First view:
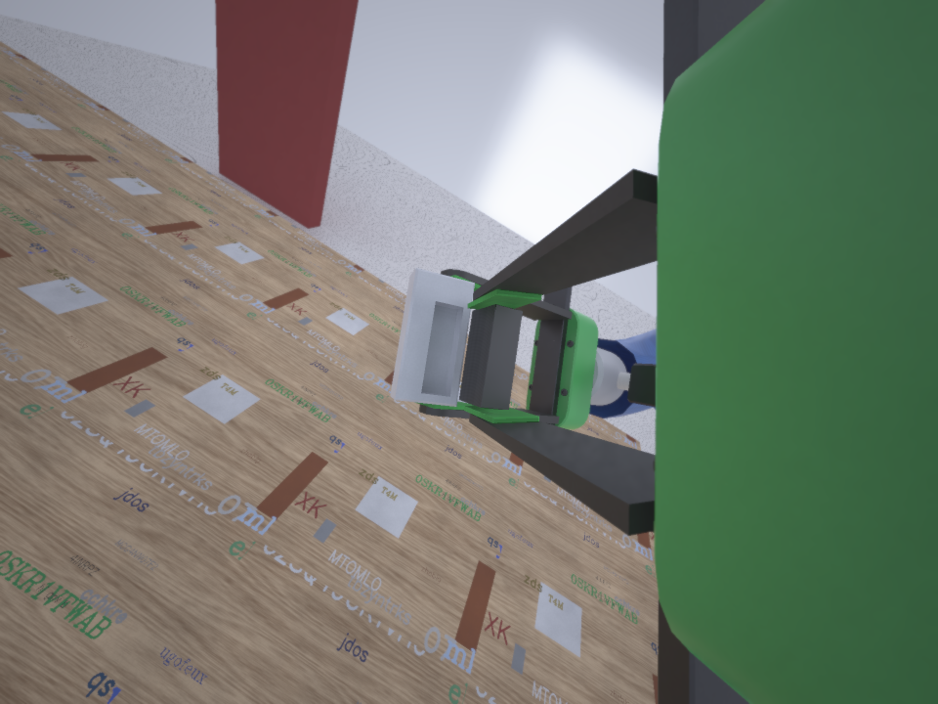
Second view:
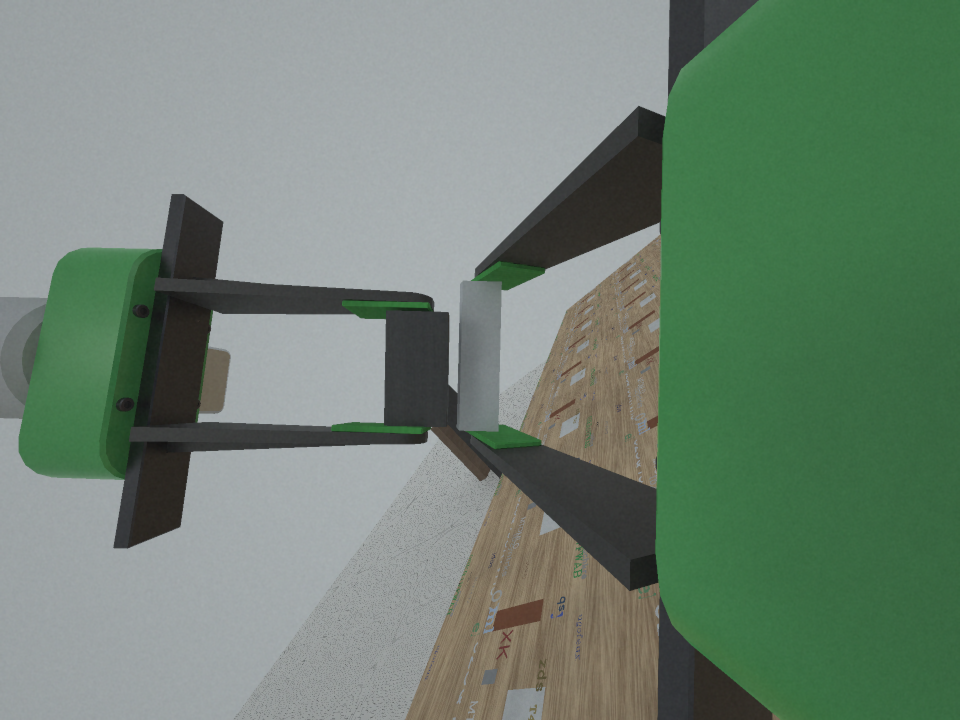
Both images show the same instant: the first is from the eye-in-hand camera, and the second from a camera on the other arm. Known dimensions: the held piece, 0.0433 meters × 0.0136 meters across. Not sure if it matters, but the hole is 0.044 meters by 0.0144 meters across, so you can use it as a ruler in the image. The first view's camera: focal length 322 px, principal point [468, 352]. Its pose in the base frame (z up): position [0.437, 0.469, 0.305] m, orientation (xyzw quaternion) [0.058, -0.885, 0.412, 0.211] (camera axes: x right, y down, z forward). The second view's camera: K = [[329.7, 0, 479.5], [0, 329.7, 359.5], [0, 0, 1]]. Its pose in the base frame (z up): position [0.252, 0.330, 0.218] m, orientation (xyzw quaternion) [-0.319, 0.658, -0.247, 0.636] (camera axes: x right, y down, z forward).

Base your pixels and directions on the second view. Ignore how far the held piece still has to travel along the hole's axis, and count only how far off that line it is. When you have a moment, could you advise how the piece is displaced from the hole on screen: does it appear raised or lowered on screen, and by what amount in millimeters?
Lowered, 1.3 mm
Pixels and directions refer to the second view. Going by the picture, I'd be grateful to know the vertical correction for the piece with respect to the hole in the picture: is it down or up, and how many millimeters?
Up, 1.3 mm
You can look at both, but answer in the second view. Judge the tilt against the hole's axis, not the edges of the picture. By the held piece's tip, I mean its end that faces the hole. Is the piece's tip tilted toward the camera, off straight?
No.
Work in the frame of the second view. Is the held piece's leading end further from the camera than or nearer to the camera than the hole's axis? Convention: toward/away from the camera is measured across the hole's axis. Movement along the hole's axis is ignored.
Nearer
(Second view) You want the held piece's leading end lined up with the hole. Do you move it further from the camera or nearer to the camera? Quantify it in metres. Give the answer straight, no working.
Further, 0.0171 m
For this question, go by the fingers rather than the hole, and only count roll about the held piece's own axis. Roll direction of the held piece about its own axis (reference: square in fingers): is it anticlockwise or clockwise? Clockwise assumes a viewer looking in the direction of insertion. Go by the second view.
Clockwise
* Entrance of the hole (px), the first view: [443, 349]
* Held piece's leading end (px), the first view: [478, 356]
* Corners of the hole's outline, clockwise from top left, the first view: [435, 301], [463, 307], [450, 396], [421, 393]
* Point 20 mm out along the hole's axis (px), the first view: [456, 347]
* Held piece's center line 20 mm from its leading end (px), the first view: [498, 357]
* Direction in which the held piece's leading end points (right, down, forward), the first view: [-0.41, 0.00, 0.91]
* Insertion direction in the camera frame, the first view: [-0.36, 0.02, 0.93]
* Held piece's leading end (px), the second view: [448, 368]
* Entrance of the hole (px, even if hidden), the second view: [459, 366]
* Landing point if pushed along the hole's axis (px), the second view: [457, 369]
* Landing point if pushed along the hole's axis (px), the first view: [475, 356]
